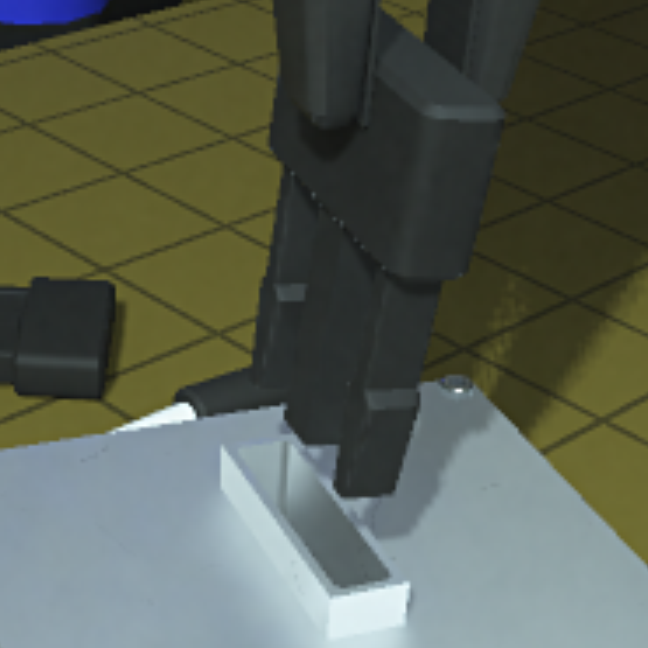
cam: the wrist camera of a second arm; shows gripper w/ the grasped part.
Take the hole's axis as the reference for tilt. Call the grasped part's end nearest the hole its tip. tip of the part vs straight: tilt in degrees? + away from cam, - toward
-2.3°
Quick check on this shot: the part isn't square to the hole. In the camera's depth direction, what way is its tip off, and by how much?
Toward the camera, 2.3°
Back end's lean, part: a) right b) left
a
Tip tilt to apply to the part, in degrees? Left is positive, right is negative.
-5.1°
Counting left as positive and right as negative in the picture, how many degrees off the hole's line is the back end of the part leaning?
-5.1°
